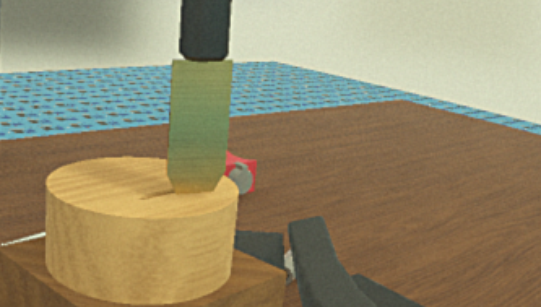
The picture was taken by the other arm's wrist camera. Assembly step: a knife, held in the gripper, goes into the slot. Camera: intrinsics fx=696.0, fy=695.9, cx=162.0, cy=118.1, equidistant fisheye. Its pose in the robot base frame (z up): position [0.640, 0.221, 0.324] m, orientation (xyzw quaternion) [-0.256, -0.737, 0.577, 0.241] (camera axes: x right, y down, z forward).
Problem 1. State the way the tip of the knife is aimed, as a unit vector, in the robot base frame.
[-0.03, -0.02, -1.00]
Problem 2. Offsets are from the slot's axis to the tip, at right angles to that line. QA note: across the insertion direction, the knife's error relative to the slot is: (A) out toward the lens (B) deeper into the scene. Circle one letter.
A
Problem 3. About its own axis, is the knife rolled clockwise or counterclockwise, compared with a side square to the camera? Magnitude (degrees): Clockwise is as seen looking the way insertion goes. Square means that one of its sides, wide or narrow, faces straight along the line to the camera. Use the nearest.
Counterclockwise, 21.2°
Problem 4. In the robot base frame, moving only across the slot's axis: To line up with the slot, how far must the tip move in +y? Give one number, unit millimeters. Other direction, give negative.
-12.1
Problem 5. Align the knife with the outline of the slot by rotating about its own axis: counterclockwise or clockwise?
Counterclockwise
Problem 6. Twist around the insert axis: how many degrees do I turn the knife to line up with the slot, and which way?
23.6°, counterclockwise
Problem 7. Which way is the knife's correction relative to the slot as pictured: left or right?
Left
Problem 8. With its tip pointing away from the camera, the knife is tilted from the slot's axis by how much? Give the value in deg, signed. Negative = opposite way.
2.2
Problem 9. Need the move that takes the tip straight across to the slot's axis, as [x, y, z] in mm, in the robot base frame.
[3.8, -12.1, 0.0]
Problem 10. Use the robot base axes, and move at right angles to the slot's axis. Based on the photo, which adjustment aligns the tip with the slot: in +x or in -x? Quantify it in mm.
+x, 3.8 mm
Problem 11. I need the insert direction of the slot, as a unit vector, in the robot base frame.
[0.00, 0.00, -1.00]
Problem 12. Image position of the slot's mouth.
[165, 192]
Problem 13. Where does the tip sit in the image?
[194, 193]
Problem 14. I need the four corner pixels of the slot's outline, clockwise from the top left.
[137, 196], [186, 185], [191, 188], [142, 199]
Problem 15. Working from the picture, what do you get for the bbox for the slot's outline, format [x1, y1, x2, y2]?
[137, 185, 191, 199]
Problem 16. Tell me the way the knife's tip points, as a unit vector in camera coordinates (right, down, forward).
[-0.05, 0.97, 0.26]
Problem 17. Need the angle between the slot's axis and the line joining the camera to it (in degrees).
71.3°
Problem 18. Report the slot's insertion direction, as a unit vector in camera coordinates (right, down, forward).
[-0.06, 0.97, 0.22]
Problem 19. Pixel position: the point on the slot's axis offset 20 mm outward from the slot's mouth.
[168, 141]
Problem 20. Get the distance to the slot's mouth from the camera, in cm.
26.4 cm
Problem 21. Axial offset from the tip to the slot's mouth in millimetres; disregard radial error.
2.6 mm
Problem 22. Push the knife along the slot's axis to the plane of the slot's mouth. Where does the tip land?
[194, 199]
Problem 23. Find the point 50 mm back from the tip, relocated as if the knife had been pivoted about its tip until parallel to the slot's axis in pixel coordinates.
[204, 58]
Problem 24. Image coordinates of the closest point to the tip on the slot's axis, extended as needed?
[165, 185]
